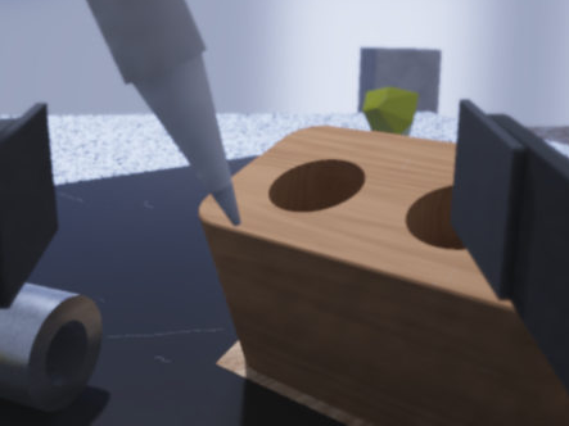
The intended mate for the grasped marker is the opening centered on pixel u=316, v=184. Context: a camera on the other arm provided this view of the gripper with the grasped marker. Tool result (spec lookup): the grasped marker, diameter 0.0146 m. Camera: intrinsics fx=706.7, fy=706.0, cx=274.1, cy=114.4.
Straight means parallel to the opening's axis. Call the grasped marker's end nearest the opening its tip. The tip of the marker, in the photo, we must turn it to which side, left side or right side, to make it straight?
left

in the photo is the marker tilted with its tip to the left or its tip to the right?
right

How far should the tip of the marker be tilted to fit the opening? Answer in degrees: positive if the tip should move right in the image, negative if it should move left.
-8°

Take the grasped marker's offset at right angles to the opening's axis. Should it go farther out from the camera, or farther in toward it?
Farther out from the camera, 26.4 mm.

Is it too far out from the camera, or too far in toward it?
Too far in toward the camera, 26.4 mm.

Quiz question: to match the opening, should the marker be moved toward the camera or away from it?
Away from it

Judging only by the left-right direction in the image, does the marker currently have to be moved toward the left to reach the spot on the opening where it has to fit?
No

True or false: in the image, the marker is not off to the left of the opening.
False

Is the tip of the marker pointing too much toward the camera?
Yes

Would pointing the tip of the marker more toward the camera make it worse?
Yes
